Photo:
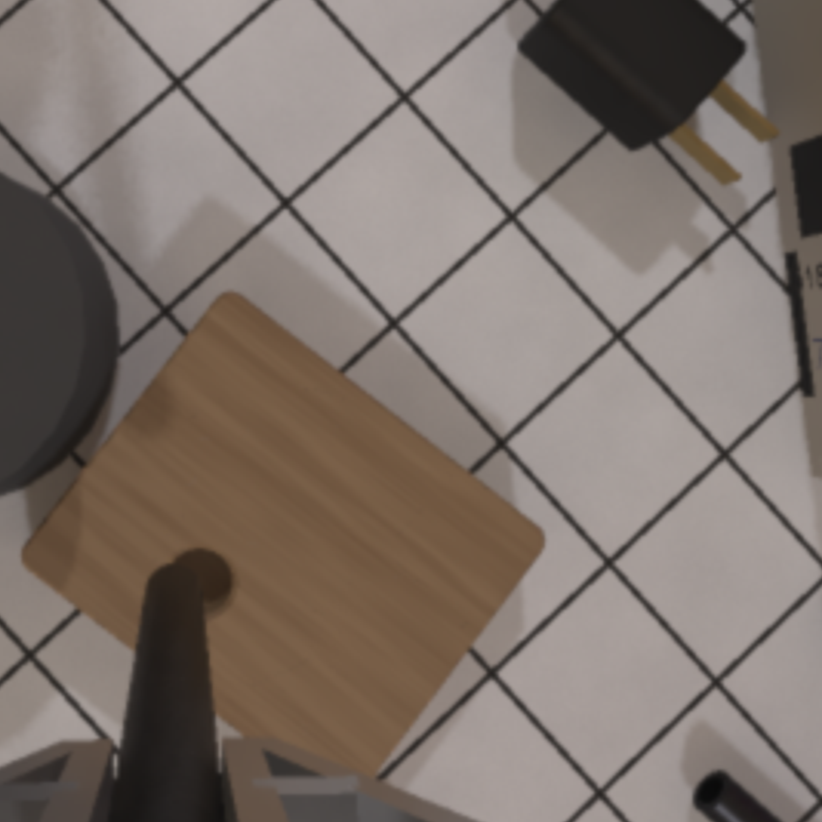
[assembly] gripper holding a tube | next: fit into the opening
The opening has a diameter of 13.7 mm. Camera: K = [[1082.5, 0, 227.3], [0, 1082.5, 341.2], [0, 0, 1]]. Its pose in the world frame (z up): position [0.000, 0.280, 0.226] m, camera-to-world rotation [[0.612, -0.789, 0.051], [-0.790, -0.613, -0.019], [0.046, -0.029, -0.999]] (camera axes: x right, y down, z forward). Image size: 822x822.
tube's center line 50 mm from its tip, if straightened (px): (172, 667)
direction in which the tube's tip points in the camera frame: [-0.04, 0.03, 1.00]
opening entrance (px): (199, 582)
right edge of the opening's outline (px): (232, 582)

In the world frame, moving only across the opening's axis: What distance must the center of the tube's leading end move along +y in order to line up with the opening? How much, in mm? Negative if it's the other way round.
-6.0
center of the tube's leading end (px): (173, 592)
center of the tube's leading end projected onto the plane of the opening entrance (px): (174, 567)

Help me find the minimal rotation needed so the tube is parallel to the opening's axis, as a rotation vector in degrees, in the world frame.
[0, 0, 0]

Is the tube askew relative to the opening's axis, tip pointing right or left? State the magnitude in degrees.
0°

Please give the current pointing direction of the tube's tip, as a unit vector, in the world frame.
[0.00, 0.00, -1.00]

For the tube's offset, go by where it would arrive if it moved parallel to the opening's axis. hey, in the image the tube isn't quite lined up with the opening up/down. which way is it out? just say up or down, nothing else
up

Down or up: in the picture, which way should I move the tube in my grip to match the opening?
down

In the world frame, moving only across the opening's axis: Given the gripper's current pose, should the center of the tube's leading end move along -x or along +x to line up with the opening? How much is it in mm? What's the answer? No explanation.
+x, 0.6 mm
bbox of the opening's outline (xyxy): [165, 549, 232, 616]
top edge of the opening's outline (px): (199, 549)
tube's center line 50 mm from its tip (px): (171, 667)

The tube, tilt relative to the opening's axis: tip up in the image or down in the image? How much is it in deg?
0°
